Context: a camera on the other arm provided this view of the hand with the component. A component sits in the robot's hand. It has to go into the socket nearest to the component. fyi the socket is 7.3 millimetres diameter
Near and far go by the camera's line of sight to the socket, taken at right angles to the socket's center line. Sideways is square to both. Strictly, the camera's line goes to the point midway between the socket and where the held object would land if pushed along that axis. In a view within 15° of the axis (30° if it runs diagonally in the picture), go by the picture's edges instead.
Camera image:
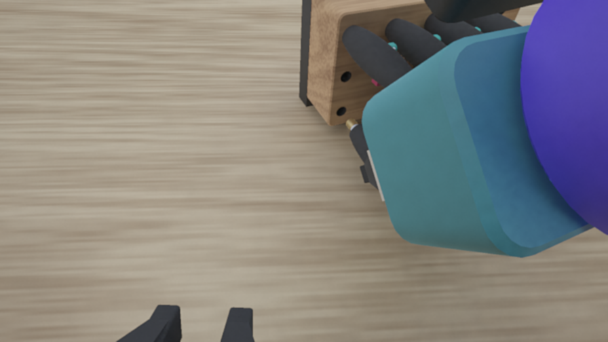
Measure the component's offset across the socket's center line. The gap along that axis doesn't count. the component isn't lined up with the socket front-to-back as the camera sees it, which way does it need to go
back, away from the camera

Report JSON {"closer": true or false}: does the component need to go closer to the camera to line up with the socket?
{"closer": false}

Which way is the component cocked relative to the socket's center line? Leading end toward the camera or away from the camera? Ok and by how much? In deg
0.0 degrees

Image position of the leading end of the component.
[350, 122]

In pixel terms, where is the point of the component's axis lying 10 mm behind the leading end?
[358, 131]

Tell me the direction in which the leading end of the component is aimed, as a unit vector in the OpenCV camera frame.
[-0.40, -0.67, 0.63]

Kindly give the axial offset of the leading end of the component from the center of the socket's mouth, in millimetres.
14.5 mm

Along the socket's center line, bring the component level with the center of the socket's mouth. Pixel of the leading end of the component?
[339, 109]
